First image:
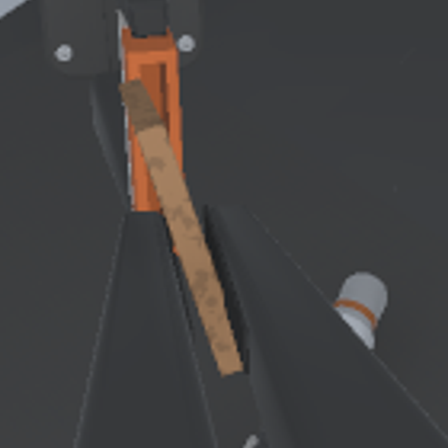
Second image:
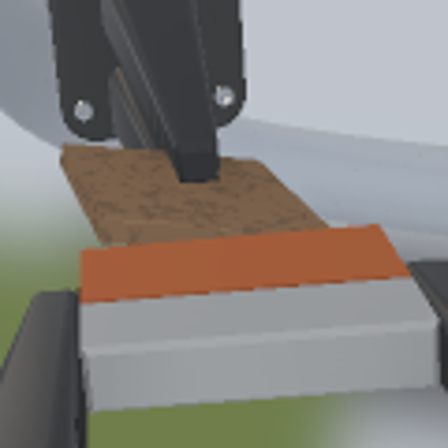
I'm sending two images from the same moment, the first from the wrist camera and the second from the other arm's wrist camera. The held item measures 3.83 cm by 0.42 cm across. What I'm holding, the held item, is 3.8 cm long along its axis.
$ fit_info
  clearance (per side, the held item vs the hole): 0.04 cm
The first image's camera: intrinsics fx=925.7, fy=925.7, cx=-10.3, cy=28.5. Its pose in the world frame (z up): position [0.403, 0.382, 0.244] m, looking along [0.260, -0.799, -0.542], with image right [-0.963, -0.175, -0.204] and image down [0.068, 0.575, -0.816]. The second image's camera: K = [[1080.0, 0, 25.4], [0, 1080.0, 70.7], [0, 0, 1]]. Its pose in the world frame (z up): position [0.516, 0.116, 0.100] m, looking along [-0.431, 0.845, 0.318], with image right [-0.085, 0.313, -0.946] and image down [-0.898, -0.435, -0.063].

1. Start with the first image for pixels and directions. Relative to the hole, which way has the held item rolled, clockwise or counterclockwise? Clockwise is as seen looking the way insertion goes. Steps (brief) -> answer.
Across its leading end, its midline runs from (152, 181) to (173, 174)
Matched to the hole, that would run from (151, 178) to (174, 177)
So it's rolled about 15° counterclockwise
=> counterclockwise

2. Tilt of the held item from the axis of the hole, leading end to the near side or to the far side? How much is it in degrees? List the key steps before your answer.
If it were straight, the held item would be seen about 28° from end-on
It's seen about 17° from end-on
Its rear end leans 28 - 17 = 11° to the near side, so its leading end points to the far side
=> 11° to the far side

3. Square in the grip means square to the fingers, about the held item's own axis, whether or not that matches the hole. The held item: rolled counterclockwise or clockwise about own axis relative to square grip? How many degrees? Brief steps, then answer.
Across its leading end, its midline runs from (152, 181) to (173, 174)
Square in the fingers, that would run from (151, 178) to (174, 177)
So it's rolled about 15° counterclockwise
=> 15° counterclockwise

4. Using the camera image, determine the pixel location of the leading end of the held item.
(162, 178)

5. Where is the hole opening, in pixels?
(158, 158)

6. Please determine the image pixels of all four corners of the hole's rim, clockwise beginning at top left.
(139, 64), (166, 62), (176, 247), (150, 248)

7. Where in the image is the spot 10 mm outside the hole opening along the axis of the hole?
(164, 182)

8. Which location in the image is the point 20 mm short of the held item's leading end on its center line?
(177, 212)

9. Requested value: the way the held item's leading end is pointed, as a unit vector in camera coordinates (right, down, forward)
[0.07, -0.12, 0.99]

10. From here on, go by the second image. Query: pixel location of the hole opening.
(229, 264)

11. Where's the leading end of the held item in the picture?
(222, 240)

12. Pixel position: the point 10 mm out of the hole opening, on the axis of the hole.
(221, 235)

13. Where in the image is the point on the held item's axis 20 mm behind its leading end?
(186, 194)

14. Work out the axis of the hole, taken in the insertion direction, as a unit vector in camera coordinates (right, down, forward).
[-0.05, 0.28, -0.96]

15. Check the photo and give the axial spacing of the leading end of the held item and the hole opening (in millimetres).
8.2

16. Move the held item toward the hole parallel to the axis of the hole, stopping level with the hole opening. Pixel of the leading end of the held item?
(229, 264)

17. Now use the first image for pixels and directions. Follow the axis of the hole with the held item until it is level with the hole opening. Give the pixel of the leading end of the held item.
(158, 158)

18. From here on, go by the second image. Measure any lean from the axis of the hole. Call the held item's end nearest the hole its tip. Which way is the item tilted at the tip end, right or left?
Right

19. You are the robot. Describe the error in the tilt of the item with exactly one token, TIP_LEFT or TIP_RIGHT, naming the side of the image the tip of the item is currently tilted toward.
TIP_RIGHT
